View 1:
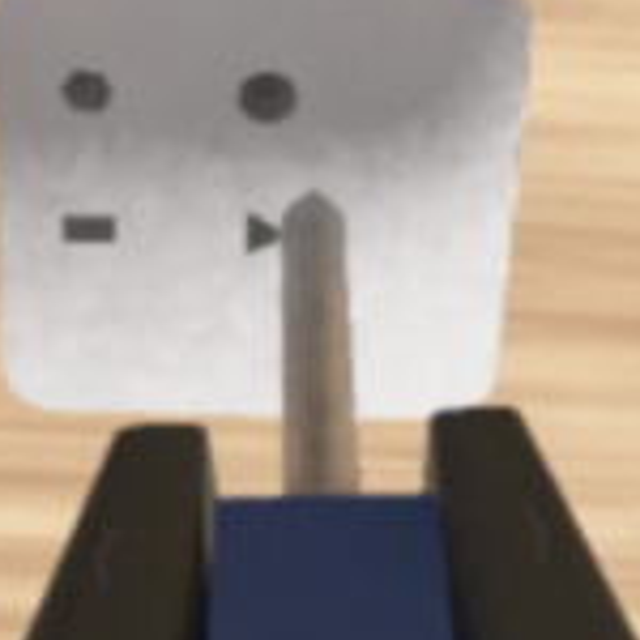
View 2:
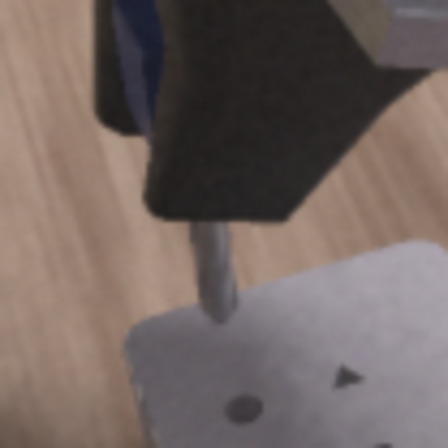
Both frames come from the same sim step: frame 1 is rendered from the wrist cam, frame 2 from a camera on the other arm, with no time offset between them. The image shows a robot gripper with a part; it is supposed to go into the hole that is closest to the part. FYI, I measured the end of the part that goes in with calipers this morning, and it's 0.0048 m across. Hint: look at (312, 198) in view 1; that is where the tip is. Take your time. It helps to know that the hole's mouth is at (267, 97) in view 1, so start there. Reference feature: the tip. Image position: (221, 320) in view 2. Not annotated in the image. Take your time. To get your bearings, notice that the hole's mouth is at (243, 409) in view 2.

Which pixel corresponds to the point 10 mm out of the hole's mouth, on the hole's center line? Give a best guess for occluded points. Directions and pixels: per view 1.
(263, 173)
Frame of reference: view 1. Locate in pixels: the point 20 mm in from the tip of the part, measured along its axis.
(318, 407)
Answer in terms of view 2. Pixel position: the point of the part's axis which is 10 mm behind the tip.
(213, 261)
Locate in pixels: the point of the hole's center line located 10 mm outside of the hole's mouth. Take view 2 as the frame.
(234, 356)
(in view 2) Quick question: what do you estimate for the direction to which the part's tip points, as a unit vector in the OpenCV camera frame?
[0.03, 0.76, 0.66]
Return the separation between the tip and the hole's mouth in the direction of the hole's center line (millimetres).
13
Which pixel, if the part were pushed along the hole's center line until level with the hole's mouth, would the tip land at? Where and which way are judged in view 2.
(233, 390)
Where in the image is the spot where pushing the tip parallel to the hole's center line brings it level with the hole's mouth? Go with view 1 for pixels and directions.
(313, 97)
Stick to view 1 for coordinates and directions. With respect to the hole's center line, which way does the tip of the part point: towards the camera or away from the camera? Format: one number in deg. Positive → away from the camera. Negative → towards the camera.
-2
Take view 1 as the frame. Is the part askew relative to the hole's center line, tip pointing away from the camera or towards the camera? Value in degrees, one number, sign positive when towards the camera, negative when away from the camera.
2
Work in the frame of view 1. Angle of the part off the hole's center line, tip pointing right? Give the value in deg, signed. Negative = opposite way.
-2
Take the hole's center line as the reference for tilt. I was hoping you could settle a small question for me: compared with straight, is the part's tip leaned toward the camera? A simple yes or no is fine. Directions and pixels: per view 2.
Yes
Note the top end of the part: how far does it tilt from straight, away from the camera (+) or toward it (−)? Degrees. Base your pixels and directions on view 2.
2°
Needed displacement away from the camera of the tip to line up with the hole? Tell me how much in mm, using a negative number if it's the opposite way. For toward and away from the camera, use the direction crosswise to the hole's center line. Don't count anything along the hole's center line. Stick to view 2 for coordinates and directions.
-4
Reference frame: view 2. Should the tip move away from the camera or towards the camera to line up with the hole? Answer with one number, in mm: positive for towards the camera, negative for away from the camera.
4
